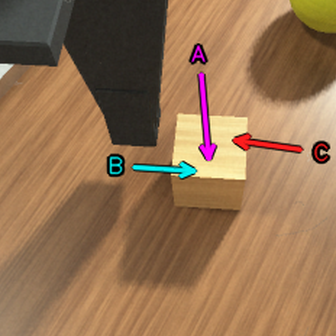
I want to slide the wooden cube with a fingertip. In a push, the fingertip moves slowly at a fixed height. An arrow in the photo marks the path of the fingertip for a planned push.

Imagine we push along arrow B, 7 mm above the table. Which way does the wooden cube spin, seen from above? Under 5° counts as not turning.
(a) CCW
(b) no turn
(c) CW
b
